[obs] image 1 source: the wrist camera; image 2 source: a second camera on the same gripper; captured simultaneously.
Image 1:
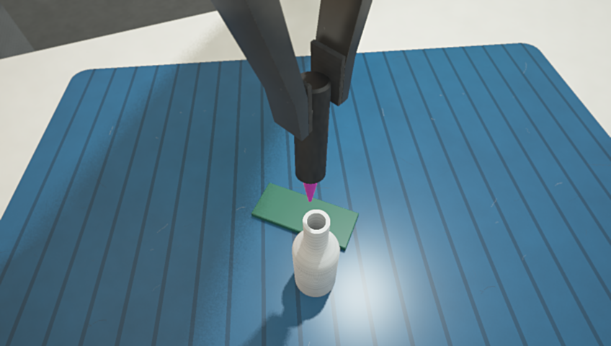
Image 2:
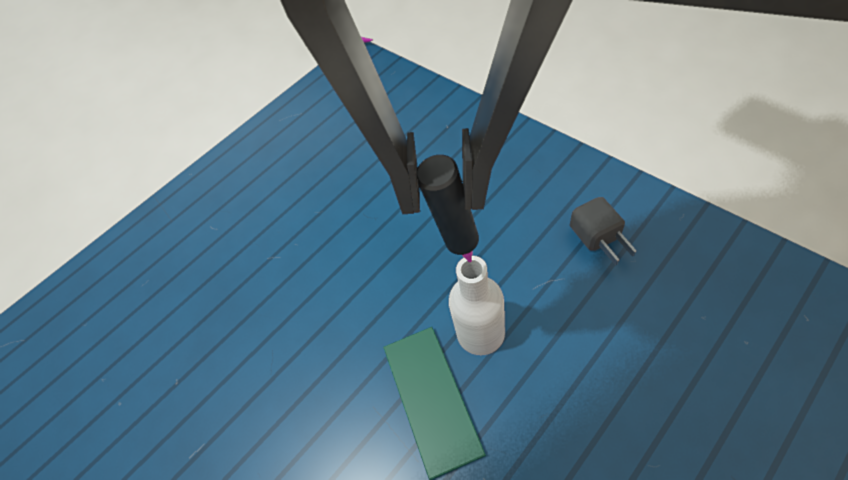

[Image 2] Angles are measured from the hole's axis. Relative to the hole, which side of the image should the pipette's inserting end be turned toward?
Left

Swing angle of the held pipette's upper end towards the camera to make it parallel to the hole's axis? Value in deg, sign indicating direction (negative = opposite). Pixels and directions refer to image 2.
-3

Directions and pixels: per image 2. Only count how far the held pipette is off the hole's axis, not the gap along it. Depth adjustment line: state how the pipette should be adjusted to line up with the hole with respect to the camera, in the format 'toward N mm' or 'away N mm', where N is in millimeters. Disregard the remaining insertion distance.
away 4.6 mm
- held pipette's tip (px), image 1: (310, 200)
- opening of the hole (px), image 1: (316, 221)
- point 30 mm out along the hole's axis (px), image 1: (317, 190)
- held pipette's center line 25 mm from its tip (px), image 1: (310, 166)
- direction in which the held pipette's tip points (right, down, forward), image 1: [0.00, 0.68, 0.73]
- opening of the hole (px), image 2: (471, 269)
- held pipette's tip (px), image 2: (469, 260)
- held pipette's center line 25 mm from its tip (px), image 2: (460, 235)
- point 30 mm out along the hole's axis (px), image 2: (466, 236)
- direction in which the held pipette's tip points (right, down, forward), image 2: [0.24, 0.46, 0.86]
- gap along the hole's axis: 16.5 mm
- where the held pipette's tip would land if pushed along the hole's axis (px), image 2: (472, 277)
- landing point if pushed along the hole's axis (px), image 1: (310, 216)

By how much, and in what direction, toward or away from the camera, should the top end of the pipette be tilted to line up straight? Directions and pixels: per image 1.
6° toward the camera

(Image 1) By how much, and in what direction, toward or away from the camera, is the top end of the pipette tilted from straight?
6° away from the camera

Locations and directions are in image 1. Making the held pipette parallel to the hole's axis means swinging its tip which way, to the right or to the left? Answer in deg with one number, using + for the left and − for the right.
-1
